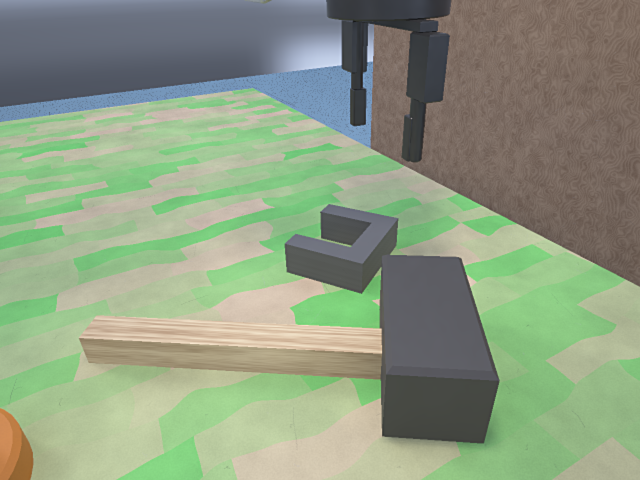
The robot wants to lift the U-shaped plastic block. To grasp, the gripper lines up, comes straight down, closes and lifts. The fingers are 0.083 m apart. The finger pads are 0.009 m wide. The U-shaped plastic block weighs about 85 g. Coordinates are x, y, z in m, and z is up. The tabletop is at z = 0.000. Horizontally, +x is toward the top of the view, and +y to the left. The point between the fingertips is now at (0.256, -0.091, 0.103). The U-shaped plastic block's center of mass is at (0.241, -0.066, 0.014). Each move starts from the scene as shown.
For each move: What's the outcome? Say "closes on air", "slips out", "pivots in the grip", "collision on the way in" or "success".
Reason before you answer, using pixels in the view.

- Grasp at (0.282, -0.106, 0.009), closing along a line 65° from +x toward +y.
Open fingertips: (349, 219) and (434, 235)
Their height above the table: 0.009 m
Way in: clear.
Between the pads: nothing. They close 0.008 m to the side of it.
Answer: closes on air

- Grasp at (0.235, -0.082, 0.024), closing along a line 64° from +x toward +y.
Open fingertips: (325, 230) and (418, 250)
Their height above the table: 0.024 m
Way in: clear.
The fingers overlap it by 0.005 m from their tips.
Width at the pads: 0.017 m
Once gripped, the pads press on it head-on.
Weight: about 85 g
Center of mass: (350, 246), 0.019 m horizontally from the middle of where it's gripped
The pads can hold that.
Answer: success
